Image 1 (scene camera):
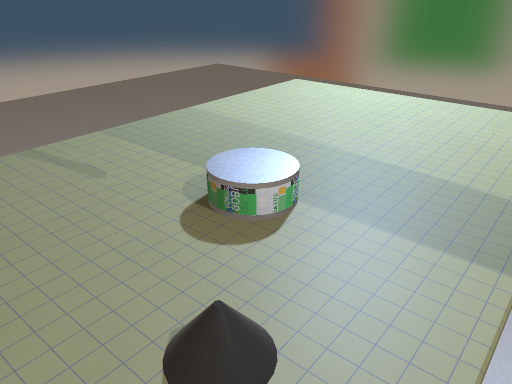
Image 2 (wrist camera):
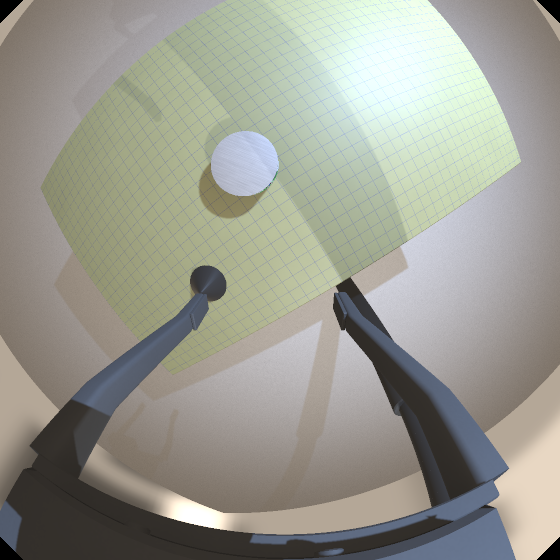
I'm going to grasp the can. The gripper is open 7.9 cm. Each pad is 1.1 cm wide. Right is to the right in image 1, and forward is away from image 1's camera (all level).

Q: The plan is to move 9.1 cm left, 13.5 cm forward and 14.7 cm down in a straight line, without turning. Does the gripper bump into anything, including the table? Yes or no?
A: No
